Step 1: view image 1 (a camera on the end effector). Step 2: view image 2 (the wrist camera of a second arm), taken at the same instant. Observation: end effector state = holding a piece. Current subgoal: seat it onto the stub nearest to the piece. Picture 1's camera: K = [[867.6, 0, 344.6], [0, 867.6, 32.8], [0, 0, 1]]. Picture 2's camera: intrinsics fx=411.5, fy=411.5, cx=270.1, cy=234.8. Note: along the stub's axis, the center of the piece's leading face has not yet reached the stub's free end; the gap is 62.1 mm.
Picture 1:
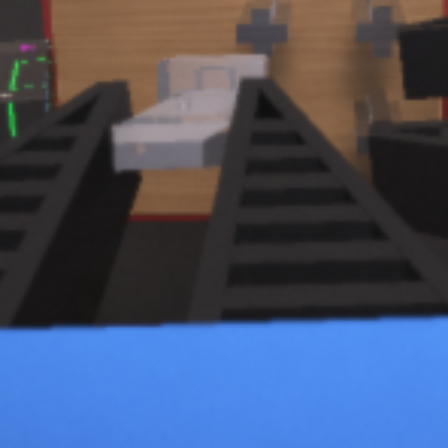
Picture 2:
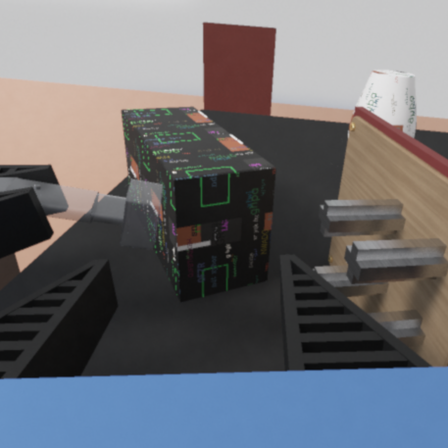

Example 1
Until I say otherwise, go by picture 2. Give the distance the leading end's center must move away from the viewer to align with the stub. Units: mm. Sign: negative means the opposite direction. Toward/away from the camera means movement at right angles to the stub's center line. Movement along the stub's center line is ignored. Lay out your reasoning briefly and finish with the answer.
Picture 2: leading end at (158, 216), stub at (324, 218)
Picture 1: leading end at (219, 104), stub at (261, 33)
Let g be the gap along the axis, d the offset away from picture 2's camera, and s the offset downward in picture 2
s ≈ -2.4 mm
In picture 2 it looks 59.6 mm out along the axis: 0.95 g + 0.32 d = 59.6
In picture 1 it looks -3.3 mm across the axis (right is positive): -0.68 d + 0.74 s = -3.3
Solving: g = 62.0 mm, d = 2.2 mm
Answer: -2.2
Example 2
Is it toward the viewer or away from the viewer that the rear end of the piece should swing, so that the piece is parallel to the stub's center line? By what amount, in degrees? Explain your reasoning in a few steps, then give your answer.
If it were straight, the piece would be seen about 94° from end-on
It's seen about 88° from end-on
Its rear end leans 94 - 88 = 6° toward the viewer, so its leading end points away from the viewer
Answer: away, 6°
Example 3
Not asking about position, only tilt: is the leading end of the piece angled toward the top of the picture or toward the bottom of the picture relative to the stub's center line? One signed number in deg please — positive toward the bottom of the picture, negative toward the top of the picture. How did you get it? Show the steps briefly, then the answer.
Leading end at (158, 216)
30 mm back along its center line: (68, 202)
If it were straight, that would be at (69, 218)
The difference has a component of 15.8 px toward the top of the picture
At about 2.9 px/mm, that's 15.8 / 2.9 = 5.4 mm
Its rear end leans asin(5.4 / 30) = 10° that way, so its leading end points toward the bottom of the picture
Answer: +10
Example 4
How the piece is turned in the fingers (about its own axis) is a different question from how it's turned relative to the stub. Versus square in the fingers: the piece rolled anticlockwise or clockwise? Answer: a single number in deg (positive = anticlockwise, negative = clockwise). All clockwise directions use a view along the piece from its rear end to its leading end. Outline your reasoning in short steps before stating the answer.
Across its leading end, its midline runs from (154, 238) to (162, 193)
Square in the fingers, that would run from (154, 238) to (162, 193)
So it's rolled about 0°
Answer: 0
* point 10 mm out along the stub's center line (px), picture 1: (258, 43)
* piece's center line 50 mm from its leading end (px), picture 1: (171, 145)
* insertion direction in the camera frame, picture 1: [-0.02, -0.23, 0.97]
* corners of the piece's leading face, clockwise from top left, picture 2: (163, 183), (161, 204), (153, 251), (155, 226)
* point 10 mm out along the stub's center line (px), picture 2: (299, 219)
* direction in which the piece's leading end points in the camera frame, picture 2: [0.94, 0.14, 0.29]
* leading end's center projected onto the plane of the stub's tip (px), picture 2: (322, 212)
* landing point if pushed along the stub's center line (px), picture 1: (249, 30)
